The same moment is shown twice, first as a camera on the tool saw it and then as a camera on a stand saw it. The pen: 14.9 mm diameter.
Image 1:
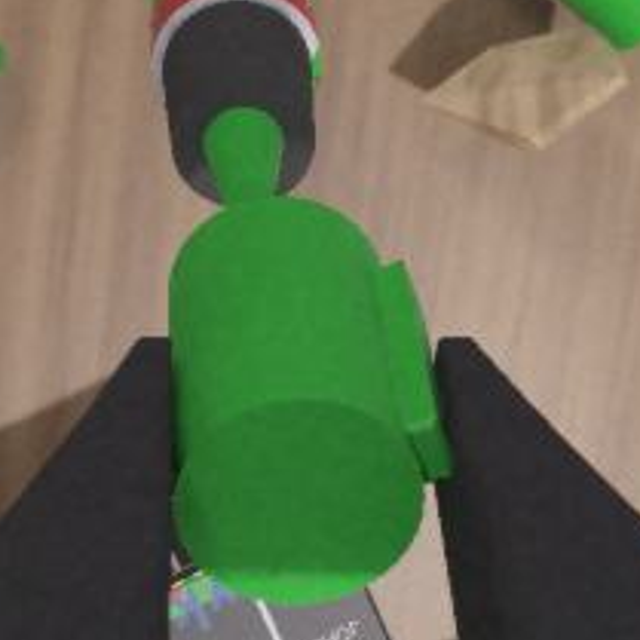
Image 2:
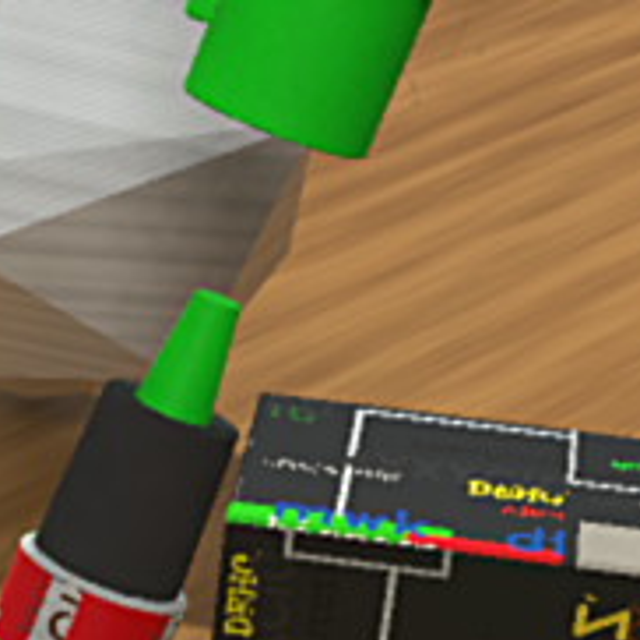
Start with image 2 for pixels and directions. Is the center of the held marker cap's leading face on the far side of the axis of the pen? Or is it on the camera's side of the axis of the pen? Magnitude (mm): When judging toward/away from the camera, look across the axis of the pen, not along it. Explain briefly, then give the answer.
Image 2: leading end at (273, 123), pen at (218, 299)
Image 1: leading end at (275, 290), pen at (248, 199)
Let g be the gap along the axis, d the offset away from image 2's camera, and s the offset to the right in image 2
s ≈ -1.5 mm
In image 2 it looks 16.2 mm out along the axis: 0.98 g + 0.17 d = 16.2
In image 1 it looks 7.6 mm out along the axis: 0.47 g + 0.85 d + 0.25 s = 7.6
Solving: g = 16.5 mm, d = 0.3 mm
=> 0.3 mm to the far side
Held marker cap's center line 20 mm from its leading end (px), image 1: (290, 424)
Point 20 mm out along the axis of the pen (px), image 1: (258, 314)
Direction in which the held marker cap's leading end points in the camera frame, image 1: [-0.02, -0.55, 0.84]
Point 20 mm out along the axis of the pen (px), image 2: (305, 90)
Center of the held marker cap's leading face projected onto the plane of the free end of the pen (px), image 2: (203, 292)
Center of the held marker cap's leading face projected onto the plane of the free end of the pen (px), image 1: (266, 197)
